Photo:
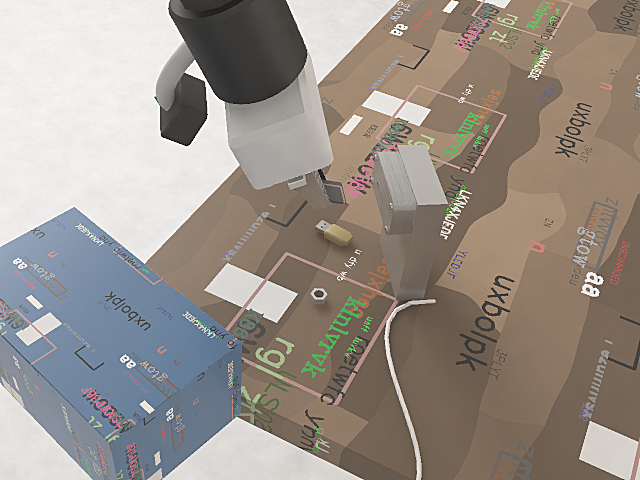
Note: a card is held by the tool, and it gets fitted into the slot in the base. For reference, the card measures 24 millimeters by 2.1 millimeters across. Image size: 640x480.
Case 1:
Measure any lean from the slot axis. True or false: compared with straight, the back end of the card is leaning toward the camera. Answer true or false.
true
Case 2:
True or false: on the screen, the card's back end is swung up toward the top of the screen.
True
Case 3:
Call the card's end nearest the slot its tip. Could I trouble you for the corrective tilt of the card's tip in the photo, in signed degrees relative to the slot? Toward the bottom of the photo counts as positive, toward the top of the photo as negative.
-10°
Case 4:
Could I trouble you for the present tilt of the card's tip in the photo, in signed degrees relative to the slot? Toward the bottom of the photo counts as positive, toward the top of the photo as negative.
+10°
